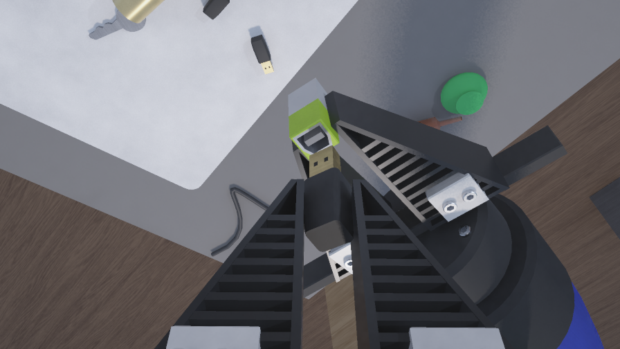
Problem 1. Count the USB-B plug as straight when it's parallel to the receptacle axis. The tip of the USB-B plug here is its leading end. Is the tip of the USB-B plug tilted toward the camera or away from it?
toward
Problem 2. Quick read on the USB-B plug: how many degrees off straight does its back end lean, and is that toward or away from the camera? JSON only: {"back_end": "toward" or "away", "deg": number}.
{"back_end": "away", "deg": 2}
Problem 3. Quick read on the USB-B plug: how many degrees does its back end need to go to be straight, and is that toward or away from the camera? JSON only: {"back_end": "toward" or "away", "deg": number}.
{"back_end": "toward", "deg": 2}
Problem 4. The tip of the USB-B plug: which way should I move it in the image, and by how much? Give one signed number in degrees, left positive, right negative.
3°
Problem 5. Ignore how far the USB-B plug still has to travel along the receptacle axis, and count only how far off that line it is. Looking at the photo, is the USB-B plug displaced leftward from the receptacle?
No
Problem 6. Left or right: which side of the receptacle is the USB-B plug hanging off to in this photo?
right
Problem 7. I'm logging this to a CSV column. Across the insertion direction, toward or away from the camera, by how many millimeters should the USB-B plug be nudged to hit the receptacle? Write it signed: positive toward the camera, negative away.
2.5
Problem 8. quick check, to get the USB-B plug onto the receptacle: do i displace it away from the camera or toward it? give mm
toward the camera, 2.5 mm
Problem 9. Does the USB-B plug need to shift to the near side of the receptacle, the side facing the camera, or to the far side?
near
